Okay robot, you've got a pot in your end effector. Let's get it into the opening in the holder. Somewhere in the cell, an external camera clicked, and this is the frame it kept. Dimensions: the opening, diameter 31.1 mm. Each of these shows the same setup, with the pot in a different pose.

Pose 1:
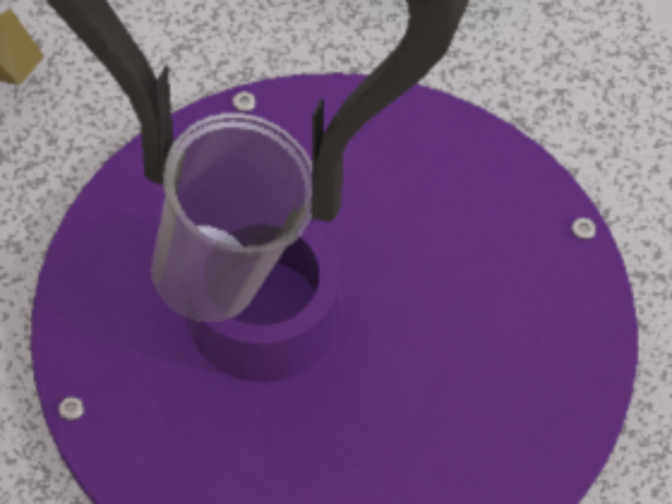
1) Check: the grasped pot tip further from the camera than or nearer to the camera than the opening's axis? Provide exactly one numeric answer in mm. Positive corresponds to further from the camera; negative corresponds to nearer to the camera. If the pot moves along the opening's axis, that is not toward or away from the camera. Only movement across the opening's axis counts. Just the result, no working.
-6.6

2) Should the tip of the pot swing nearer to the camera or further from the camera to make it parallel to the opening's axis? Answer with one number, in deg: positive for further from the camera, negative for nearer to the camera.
-5

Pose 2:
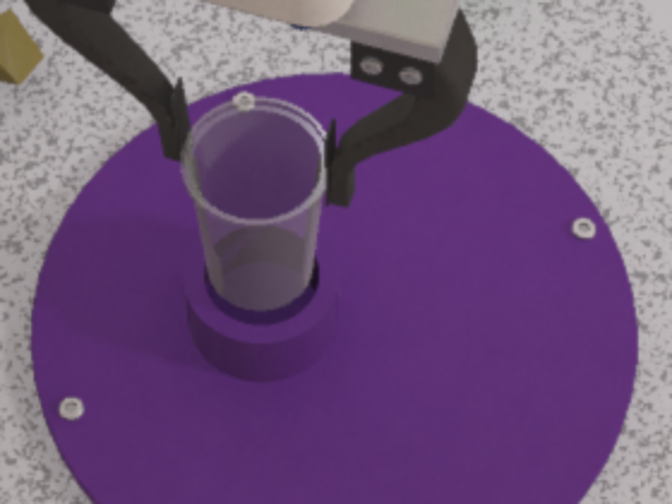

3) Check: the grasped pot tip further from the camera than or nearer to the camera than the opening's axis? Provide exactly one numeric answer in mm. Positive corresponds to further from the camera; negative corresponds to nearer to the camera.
0.0

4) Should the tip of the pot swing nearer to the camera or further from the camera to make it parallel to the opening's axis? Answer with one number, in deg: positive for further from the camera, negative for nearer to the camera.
0

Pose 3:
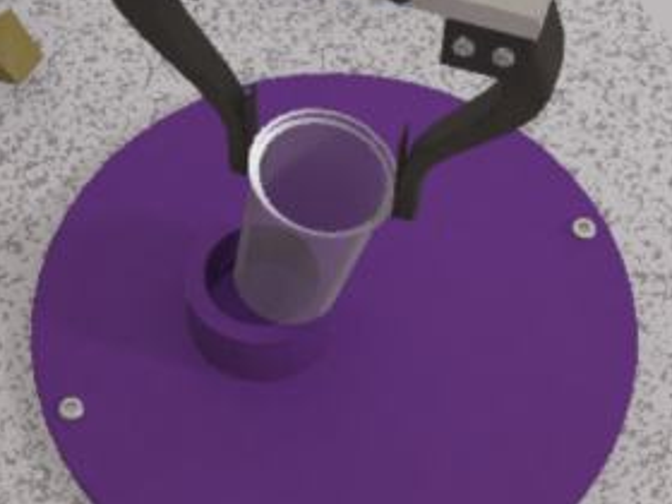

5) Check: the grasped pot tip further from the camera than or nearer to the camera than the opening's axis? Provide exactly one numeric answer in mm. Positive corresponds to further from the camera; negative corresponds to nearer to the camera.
-5.0

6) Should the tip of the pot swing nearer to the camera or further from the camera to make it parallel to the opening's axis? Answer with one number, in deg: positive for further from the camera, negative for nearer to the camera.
+1

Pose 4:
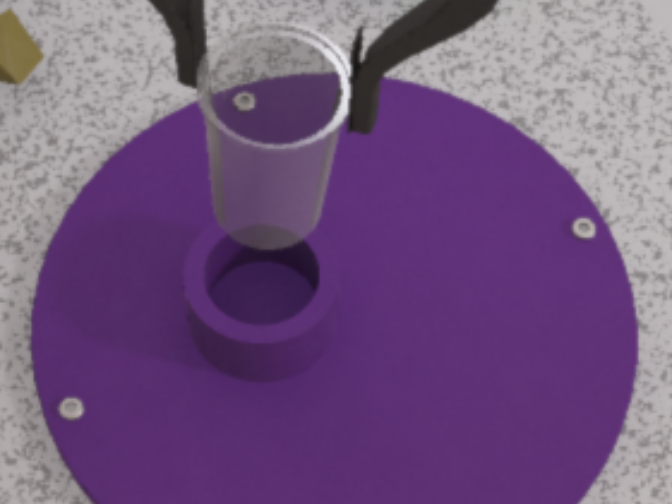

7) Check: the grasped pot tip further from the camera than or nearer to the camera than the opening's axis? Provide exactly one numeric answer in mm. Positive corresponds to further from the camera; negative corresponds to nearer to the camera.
+5.7

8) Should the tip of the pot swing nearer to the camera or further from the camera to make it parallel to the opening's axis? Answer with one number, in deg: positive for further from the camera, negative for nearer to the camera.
+1

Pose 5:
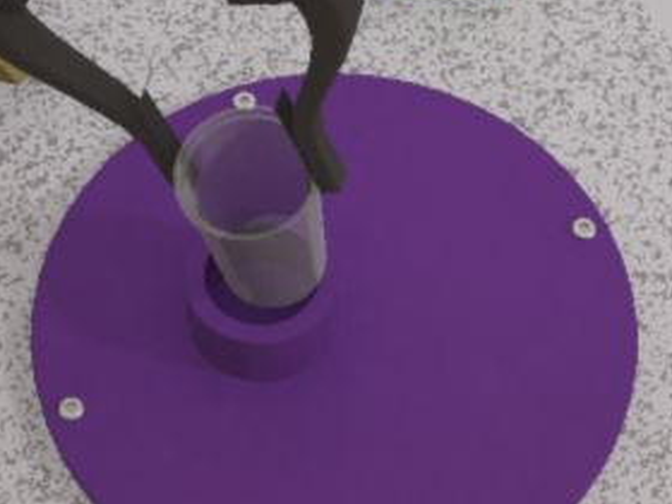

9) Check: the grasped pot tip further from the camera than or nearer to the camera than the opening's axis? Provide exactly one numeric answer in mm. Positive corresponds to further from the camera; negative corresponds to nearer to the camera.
+2.4

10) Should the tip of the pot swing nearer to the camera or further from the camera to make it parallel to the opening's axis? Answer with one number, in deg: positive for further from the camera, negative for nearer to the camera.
-5

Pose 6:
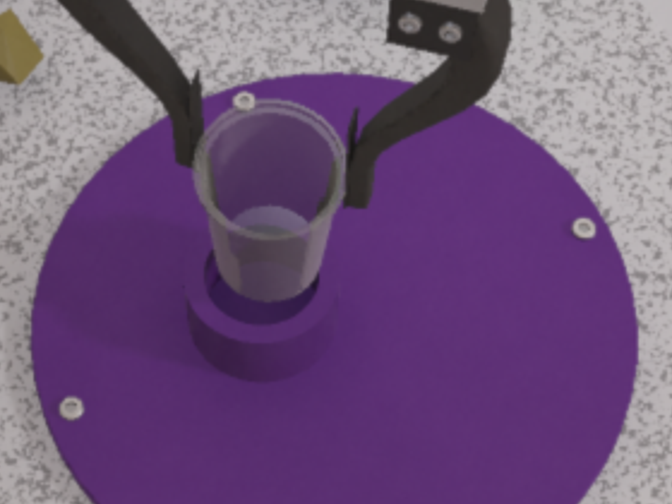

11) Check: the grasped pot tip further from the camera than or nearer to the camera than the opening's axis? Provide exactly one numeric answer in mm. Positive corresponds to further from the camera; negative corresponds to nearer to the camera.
-0.3

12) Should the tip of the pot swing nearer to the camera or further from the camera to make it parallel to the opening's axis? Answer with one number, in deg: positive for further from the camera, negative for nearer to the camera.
-8

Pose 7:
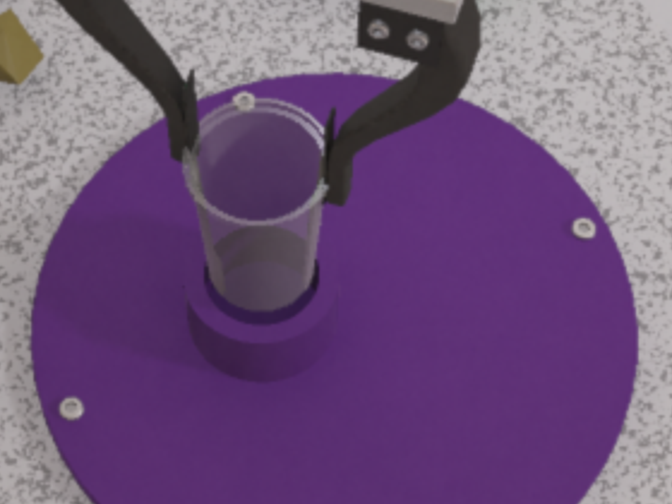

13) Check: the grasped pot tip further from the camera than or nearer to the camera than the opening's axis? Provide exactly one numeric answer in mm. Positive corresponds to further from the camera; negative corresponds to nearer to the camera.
0.0

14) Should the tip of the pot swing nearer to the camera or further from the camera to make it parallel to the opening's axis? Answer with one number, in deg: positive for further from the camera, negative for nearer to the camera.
0

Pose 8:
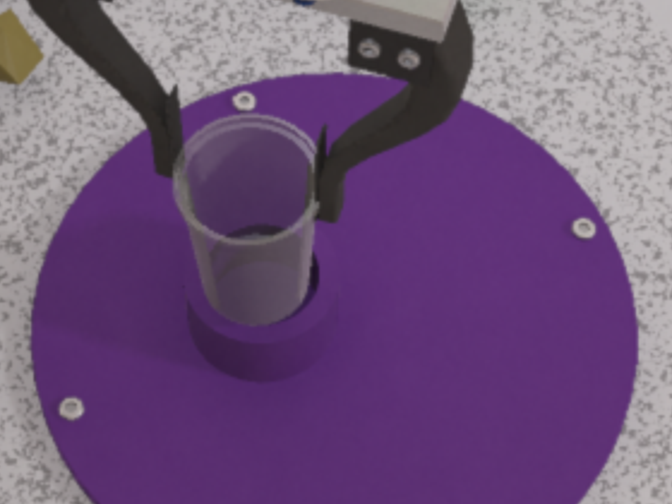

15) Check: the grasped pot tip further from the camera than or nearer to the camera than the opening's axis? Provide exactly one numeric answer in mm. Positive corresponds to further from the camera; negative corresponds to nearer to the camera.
-5.1

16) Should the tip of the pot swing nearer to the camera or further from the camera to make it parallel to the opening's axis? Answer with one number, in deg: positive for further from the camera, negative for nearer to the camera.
-1
